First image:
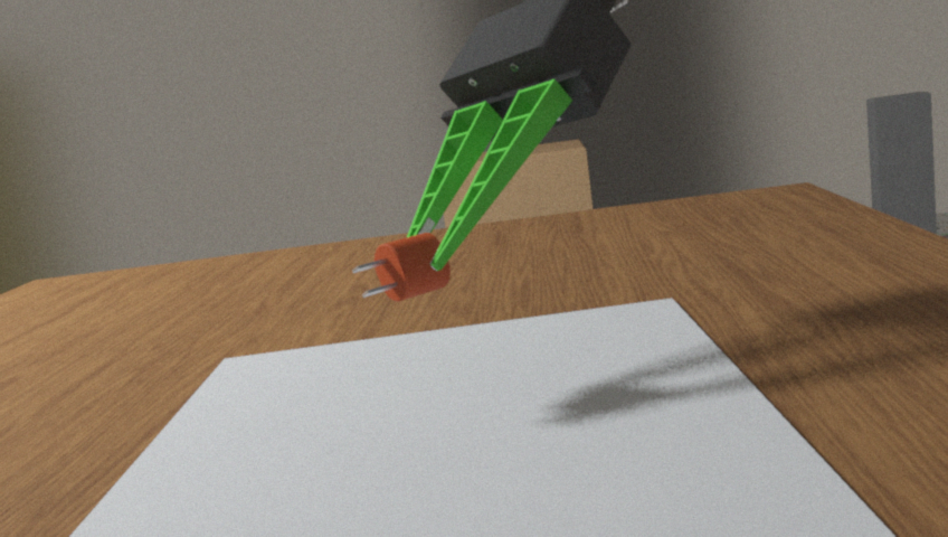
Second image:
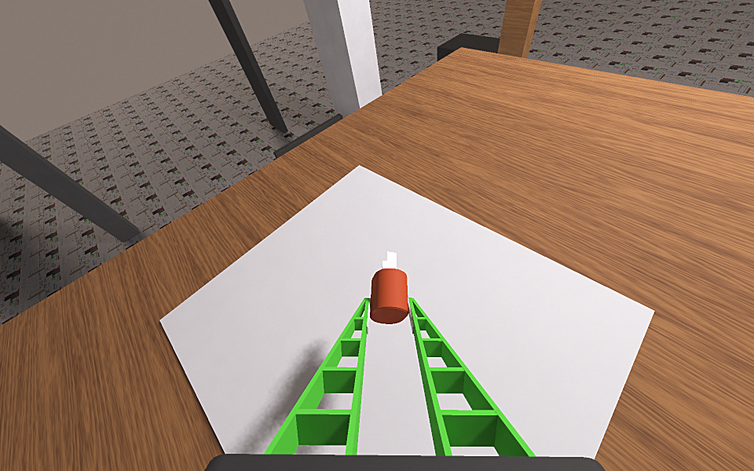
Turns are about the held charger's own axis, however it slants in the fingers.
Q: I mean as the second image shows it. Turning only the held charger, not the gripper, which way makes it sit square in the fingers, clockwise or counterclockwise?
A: Counterclockwise
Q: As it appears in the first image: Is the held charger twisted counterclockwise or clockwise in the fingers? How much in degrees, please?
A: 16 degrees counterclockwise
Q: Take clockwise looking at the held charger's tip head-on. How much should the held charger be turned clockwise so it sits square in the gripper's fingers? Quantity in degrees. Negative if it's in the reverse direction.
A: 16
